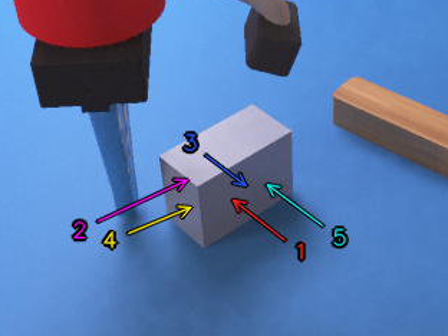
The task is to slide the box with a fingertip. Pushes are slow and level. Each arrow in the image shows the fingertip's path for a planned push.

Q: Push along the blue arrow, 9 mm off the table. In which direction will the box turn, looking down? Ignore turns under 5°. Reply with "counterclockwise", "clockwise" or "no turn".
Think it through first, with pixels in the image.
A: The push goes from (205, 155) to (245, 185).
In the image, it goes mostly right.
The center of mass is at (228, 174). Projected to the push's height, it's at (230, 194).
The push's line passes above the center of mass.
Pushing right, above the center of mass, turns it clockwise.
Answer: clockwise
